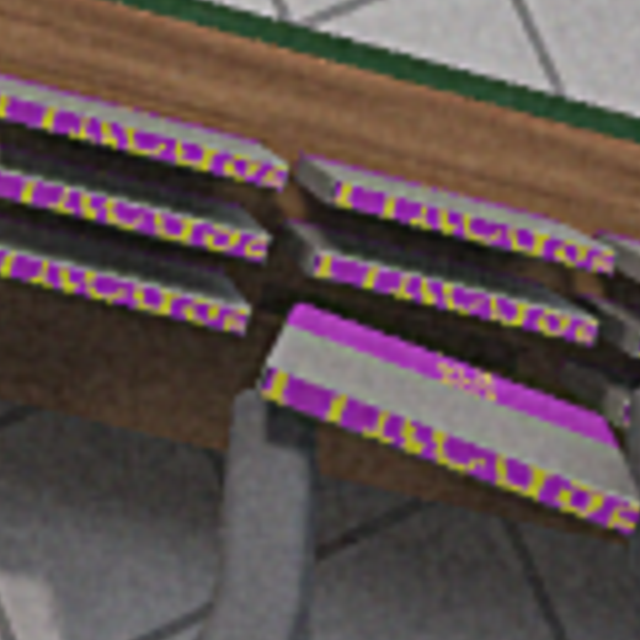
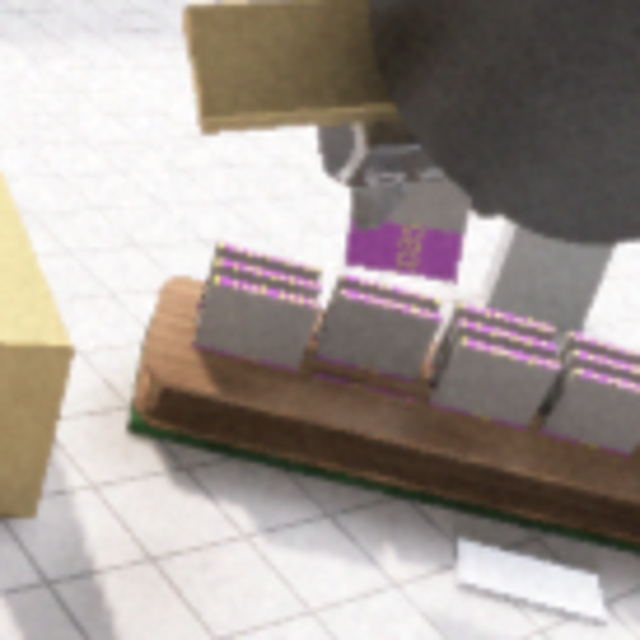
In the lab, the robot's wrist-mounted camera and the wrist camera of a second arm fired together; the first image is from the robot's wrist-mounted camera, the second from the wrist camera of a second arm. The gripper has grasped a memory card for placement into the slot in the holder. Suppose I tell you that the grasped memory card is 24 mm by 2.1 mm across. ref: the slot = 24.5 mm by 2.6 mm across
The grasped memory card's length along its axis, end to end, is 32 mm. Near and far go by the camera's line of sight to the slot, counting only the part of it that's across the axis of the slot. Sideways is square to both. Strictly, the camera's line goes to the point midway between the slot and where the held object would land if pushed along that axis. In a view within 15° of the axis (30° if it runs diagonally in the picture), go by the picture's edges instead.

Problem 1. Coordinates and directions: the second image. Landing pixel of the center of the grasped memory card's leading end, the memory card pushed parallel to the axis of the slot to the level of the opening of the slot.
(354, 376)
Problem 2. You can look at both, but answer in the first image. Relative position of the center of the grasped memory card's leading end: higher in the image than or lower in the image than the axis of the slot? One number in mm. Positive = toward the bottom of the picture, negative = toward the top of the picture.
-2.1
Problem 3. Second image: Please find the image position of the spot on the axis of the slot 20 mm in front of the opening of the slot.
(392, 320)
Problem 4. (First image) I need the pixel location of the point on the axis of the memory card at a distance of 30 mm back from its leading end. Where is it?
(448, 444)
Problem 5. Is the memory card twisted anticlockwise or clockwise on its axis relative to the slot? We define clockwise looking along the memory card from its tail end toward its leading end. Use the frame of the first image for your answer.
clockwise
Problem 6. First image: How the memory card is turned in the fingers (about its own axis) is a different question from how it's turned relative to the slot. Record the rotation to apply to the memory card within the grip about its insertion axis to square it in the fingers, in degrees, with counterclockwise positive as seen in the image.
+20°
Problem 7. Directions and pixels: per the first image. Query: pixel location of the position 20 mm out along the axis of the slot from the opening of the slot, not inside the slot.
(438, 371)
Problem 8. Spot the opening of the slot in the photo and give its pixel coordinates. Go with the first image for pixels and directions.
(393, 328)
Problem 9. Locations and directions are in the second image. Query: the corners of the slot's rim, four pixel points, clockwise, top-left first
(311, 367), (414, 392), (415, 401), (311, 375)
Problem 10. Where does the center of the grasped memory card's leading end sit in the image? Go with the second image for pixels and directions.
(399, 272)
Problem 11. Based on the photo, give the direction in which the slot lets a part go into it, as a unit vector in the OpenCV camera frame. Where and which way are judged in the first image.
[-0.19, 0.04, 0.98]
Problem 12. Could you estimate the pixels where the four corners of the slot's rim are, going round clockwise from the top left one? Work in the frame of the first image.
(264, 280), (528, 346), (520, 375), (256, 309)
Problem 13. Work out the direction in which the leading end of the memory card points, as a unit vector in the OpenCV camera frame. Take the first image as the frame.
[0.00, 0.09, 1.00]
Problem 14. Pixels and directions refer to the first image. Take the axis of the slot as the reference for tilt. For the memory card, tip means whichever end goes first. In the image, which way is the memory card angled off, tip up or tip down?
Tip down
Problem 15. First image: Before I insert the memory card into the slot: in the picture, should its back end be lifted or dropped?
Dropped
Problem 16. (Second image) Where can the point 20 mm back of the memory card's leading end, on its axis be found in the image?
(411, 194)
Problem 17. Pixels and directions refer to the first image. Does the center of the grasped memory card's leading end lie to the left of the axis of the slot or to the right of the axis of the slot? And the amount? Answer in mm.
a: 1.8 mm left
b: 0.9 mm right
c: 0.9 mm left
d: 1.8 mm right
a
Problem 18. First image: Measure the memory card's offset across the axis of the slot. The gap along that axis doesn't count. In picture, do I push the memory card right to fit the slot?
Yes
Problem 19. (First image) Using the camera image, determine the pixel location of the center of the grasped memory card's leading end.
(445, 372)
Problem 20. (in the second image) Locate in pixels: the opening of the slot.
(363, 384)
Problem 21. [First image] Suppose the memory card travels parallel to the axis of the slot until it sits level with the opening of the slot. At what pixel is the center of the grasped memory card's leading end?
(373, 304)
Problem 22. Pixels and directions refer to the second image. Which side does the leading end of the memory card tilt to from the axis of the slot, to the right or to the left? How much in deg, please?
right, 11°
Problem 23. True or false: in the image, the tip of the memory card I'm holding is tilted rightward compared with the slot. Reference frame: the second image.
True
